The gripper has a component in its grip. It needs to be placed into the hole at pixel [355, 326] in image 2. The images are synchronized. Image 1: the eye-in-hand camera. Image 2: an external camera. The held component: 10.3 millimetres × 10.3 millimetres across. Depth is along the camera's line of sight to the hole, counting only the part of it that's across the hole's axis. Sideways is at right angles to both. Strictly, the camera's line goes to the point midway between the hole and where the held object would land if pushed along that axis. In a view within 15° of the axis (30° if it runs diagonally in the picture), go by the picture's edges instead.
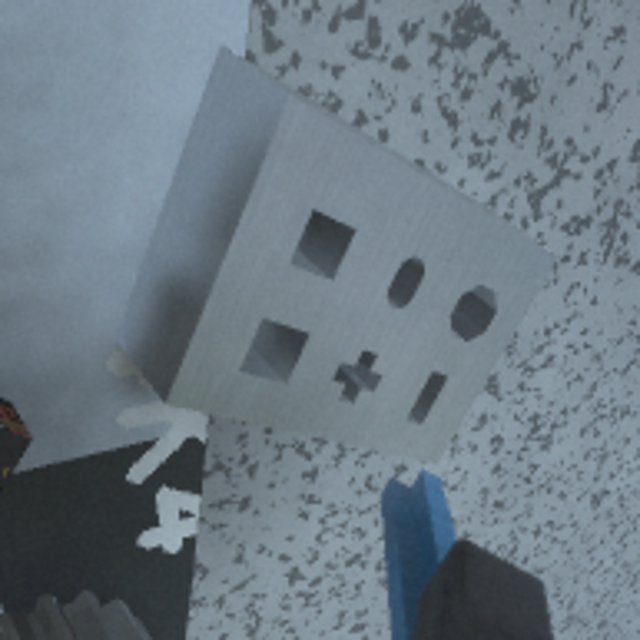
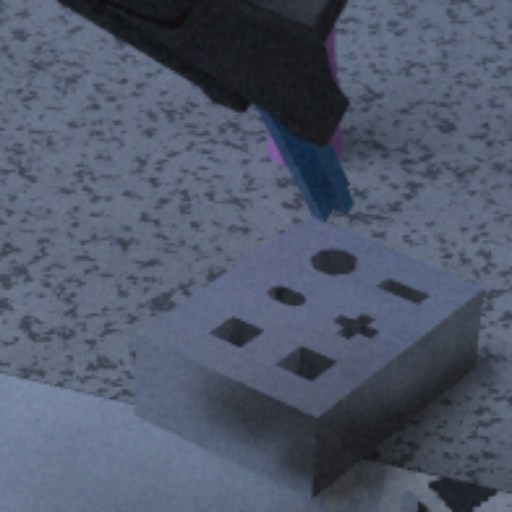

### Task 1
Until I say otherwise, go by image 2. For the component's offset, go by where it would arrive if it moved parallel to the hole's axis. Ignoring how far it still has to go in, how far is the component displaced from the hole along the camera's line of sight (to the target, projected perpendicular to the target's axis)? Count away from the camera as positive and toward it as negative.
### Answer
-15 mm
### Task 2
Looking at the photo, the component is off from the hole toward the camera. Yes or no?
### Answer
Yes
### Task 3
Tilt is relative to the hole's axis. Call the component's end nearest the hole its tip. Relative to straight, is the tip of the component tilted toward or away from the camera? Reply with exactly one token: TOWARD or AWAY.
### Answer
AWAY
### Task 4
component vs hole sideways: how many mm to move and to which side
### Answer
8 mm, right
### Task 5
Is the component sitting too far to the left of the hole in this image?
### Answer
Yes
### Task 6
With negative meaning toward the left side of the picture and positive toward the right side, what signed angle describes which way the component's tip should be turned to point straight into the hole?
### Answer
-16°
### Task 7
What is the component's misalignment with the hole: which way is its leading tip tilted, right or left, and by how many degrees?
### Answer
Right, 16 degrees
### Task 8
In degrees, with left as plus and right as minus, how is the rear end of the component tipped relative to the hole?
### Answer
+16°
